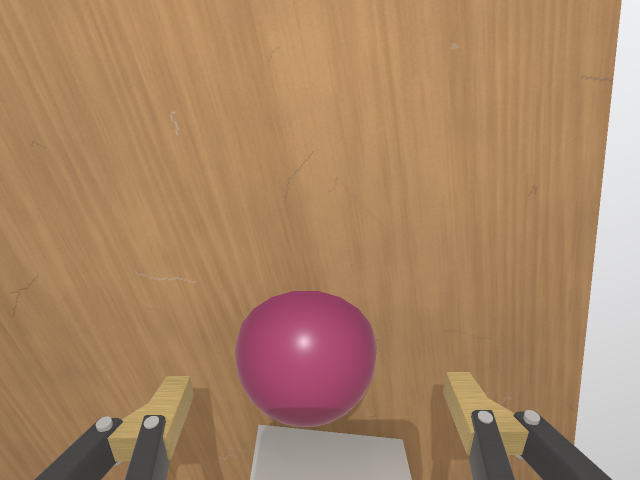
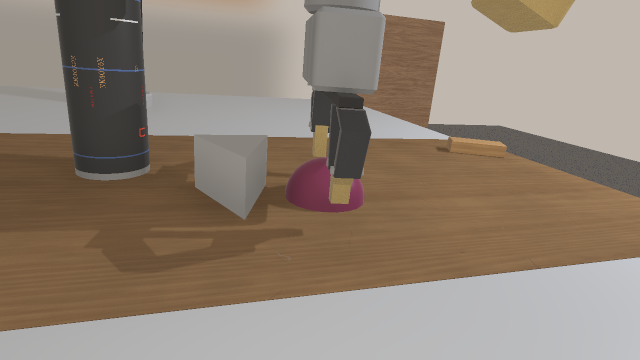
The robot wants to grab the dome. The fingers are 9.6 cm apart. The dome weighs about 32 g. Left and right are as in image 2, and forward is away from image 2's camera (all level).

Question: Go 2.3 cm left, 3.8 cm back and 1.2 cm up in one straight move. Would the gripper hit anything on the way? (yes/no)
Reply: no
